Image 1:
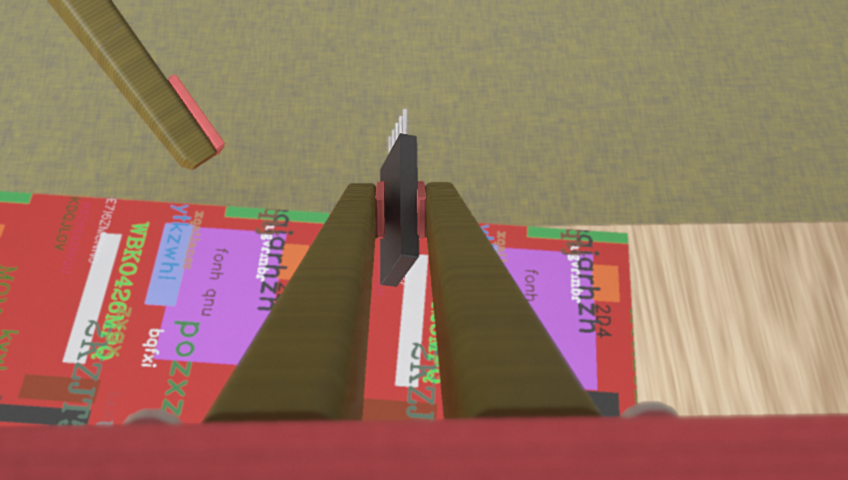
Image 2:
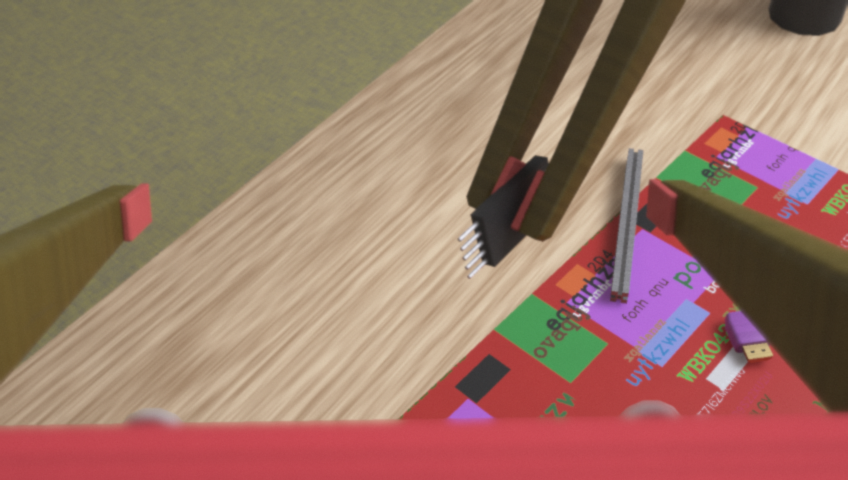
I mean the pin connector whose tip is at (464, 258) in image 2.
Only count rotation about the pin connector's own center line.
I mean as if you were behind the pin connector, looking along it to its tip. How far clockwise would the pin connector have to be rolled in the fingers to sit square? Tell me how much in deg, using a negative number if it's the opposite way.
-18
